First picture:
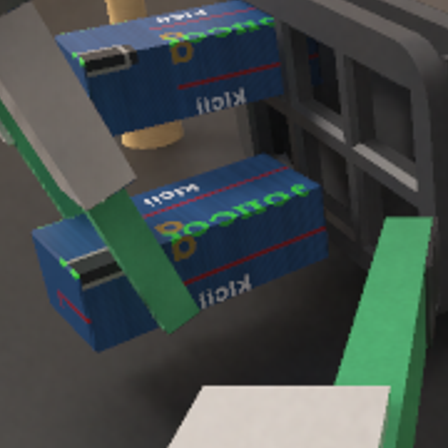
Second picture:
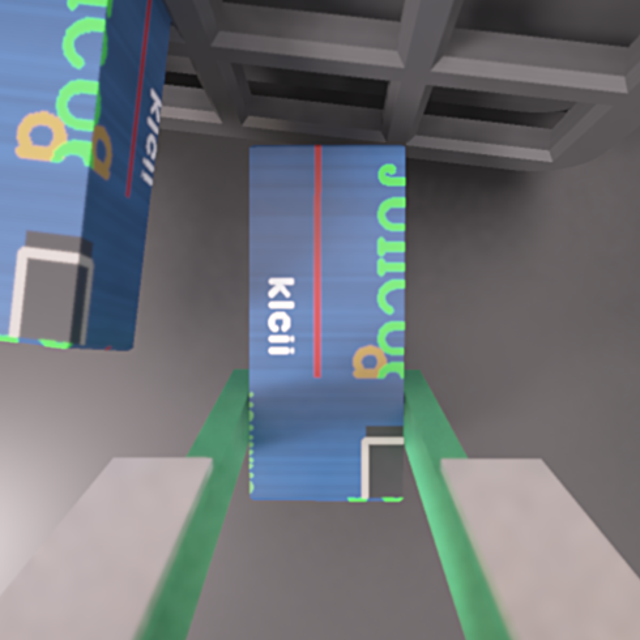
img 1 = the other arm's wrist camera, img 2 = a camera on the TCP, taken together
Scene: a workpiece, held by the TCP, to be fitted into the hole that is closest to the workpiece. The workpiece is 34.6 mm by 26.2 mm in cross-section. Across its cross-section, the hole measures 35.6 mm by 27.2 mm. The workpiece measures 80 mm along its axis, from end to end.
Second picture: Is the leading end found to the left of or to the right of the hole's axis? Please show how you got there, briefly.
Leading end at [327, 165], hole at [311, 106]
Gap along the axis ≈ 12.6 mm
Pushed straight in, it lands at [333, 114]
Its miss has a component of 22.7 px to the right
Scale that way ≈ 4.1 px/mm
Offset = 22.7 / 4.1 = 5.5 mm
Answer: Right

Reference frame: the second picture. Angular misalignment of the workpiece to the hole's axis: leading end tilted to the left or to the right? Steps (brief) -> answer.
Leading end at [327, 165]
50 mm back along its center line: [326, 367]
If it were straight, that would be at [302, 366]
The difference has a component of 24.3 px to the right
At about 4.0 px/mm, that's 24.3 / 4.0 = 6.1 mm
Its tail end leans asin(6.1 / 50) = 7° that way, so its leading end points to the left
Answer: Left

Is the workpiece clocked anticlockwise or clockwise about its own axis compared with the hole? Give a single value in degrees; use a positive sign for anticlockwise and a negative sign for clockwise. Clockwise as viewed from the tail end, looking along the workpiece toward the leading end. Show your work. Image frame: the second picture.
Across its leading end, its midline runs from [260, 165] to [393, 165]
Matched to the hole, that would run from [260, 166] to [394, 165]
So it's rolled about 1° clockwise
Answer: -1

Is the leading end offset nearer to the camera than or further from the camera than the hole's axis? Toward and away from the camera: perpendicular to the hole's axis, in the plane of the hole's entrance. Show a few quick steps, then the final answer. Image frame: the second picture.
The second picture: leading end at [327, 165], hole at [311, 106]
The first picture: leading end at [297, 203], hole at [323, 180]
Let g be the gap along the axis, d the offset away from the second picture's camera, and s the offset to the right in the second picture
s ≈ 5.5 mm
In the second picture it looks 12.3 mm out along the axis: 0.91 g + 0.42 d - 0.01 s = 12.3
In the first picture it looks 4.8 mm across the axis (down is positive): 0.85 d + 0.53 s = 4.8
Solving: g = 12.6 mm, d = 2.2 mm
Answer: Further
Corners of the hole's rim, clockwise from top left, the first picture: [296, 128], [343, 161], [351, 234], [305, 197]
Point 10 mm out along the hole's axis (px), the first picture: [297, 188]
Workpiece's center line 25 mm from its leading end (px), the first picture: [231, 228]
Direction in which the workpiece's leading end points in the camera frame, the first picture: [0.75, -0.33, 0.57]
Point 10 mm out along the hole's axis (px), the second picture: [306, 148]
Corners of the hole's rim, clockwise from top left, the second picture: [227, 67], [390, 85], [379, 138], [247, 123]
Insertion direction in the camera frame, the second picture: [0.12, -0.99, -0.03]
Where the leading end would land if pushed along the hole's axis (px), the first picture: [331, 192]

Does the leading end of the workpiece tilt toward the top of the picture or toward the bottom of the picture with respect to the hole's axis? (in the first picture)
Up

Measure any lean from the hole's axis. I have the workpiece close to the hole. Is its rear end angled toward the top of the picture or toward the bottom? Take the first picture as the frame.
Bottom
